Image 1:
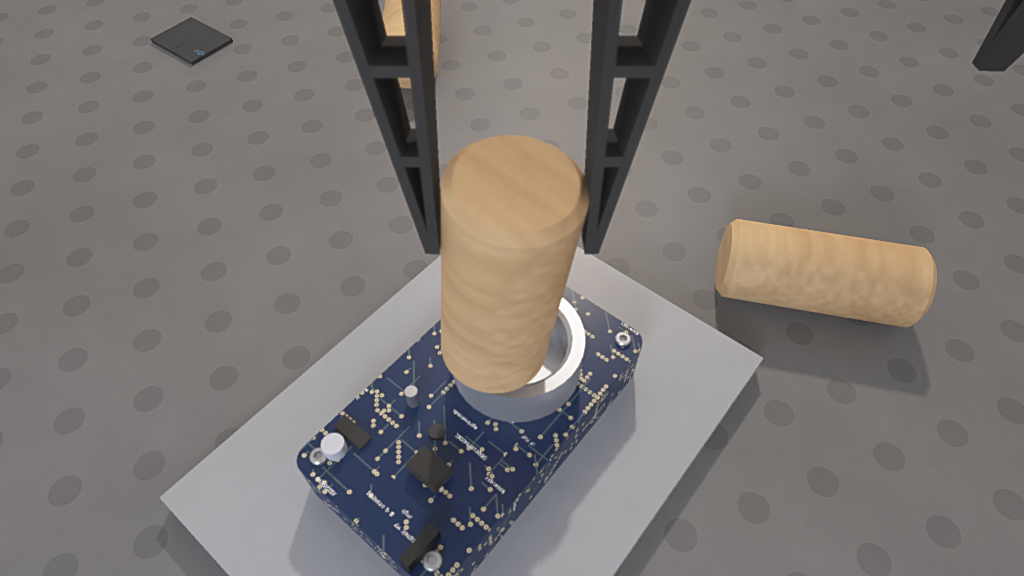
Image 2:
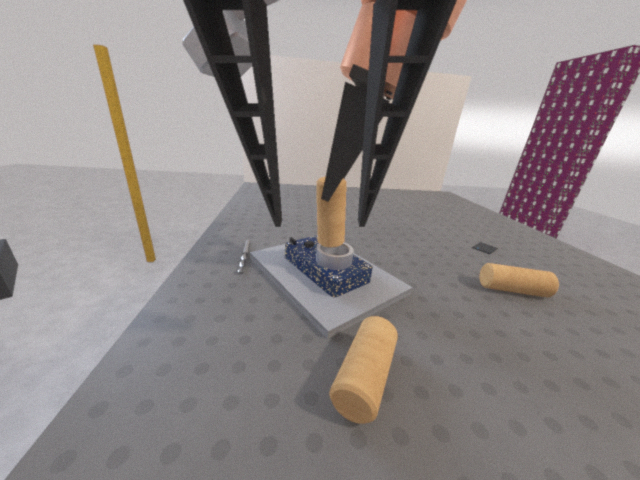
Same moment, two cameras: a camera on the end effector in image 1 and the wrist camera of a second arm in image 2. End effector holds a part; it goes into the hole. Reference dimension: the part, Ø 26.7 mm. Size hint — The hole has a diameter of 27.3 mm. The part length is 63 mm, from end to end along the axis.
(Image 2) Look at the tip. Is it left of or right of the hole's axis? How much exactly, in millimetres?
left, 4.6 mm
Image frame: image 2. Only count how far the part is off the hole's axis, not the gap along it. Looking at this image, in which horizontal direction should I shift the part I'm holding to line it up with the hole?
To the right.
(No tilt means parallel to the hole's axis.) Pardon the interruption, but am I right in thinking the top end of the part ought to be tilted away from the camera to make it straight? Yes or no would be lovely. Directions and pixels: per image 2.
Yes
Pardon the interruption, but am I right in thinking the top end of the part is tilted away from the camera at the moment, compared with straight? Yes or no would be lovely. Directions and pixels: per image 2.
No
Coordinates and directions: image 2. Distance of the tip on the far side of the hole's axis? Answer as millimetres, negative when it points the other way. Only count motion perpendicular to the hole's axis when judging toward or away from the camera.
+6.7
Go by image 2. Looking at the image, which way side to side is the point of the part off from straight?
Right
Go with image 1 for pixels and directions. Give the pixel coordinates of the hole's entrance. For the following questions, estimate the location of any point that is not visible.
(516, 336)
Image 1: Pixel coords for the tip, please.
(493, 348)
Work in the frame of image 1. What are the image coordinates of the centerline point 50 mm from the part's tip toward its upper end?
(510, 225)
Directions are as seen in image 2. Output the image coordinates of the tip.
(331, 241)
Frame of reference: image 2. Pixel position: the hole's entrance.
(335, 248)
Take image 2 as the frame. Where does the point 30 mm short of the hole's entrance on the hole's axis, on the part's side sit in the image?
(338, 219)
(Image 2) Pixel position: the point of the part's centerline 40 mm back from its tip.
(331, 203)
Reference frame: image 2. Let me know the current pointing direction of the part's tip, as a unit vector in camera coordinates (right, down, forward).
[0.02, 0.88, 0.48]
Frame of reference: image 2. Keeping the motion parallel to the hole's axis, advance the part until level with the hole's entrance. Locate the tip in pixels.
(330, 244)
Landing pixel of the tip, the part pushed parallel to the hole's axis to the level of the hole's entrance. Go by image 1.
(493, 354)
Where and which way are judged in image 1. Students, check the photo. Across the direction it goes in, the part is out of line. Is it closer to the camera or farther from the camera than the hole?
Closer
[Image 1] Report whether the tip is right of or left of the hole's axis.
left
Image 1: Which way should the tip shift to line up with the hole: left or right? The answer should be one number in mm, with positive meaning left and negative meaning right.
-6.1
